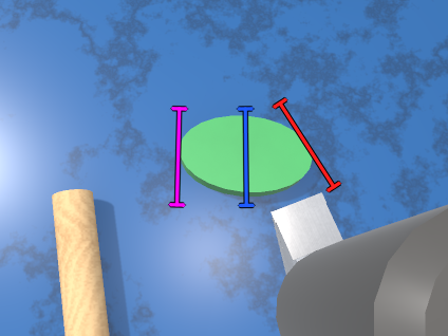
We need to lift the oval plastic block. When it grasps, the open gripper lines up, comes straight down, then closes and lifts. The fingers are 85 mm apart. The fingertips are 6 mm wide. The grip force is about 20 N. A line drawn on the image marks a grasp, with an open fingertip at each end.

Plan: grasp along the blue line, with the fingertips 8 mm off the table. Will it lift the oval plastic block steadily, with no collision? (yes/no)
yes
